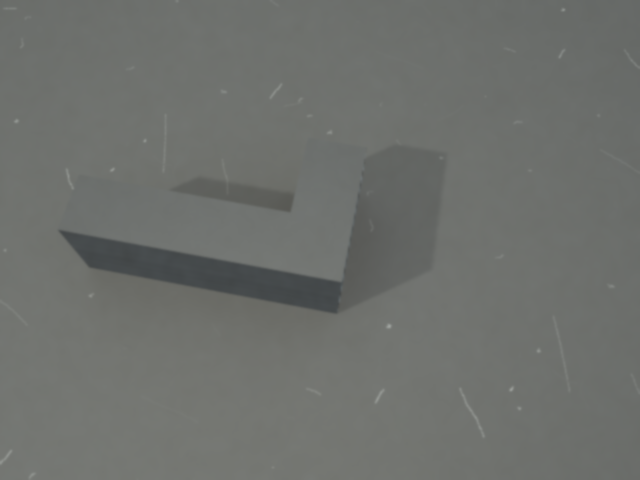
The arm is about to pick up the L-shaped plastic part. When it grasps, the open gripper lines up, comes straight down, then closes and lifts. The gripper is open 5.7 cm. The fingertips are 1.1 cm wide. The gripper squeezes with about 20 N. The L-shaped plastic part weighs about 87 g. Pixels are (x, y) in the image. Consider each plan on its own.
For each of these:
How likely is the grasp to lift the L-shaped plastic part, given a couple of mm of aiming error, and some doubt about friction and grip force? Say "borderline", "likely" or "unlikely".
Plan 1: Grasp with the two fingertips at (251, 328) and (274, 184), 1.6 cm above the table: likely
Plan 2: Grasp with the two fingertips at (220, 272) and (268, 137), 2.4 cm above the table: borderline
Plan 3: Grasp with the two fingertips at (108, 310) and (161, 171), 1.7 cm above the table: likely
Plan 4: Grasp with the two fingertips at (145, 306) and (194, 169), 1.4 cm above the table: likely
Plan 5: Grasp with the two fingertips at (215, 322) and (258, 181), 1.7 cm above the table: likely
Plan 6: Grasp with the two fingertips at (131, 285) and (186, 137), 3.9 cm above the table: unlikely
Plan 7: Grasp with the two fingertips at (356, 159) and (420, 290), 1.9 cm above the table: unlikely
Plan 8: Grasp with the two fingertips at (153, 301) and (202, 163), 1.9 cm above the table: likely
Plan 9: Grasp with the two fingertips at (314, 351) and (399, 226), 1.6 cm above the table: unlikely
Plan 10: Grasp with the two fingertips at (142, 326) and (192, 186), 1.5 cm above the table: likely
